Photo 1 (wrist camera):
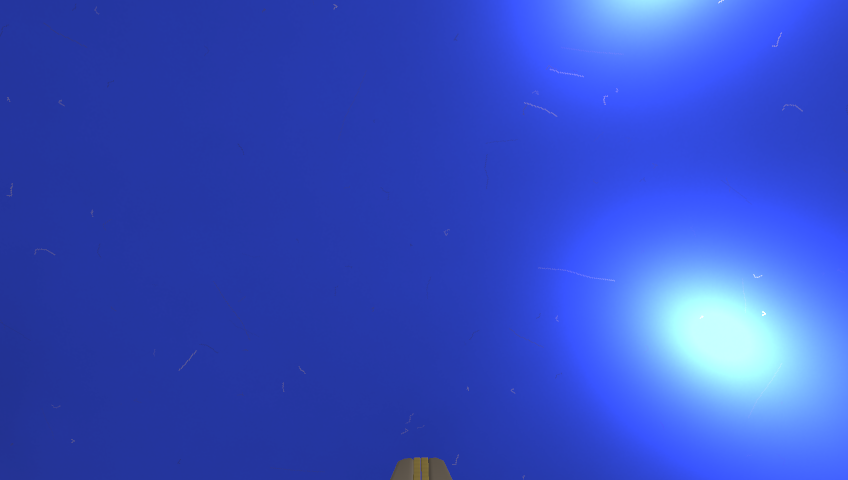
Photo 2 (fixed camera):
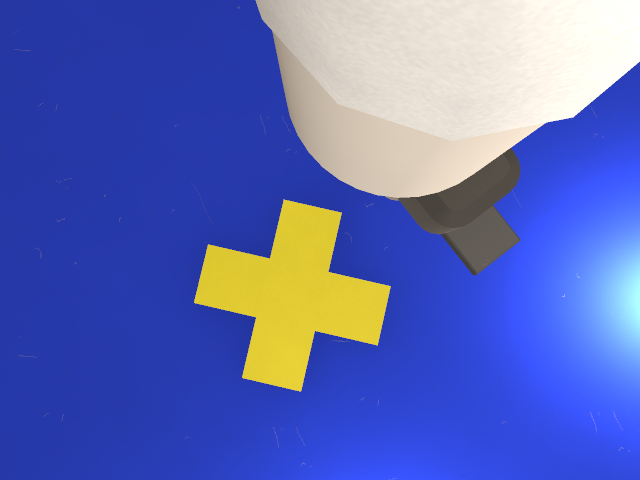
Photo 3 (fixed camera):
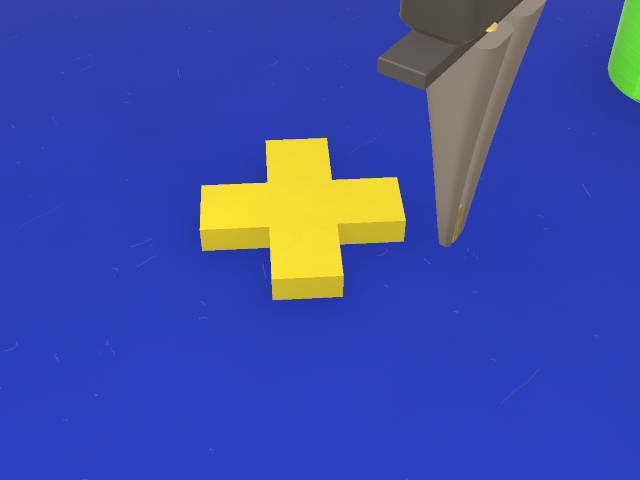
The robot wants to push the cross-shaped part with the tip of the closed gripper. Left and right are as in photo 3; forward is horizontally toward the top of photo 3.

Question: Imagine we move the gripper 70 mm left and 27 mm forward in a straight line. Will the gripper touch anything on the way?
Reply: Yes
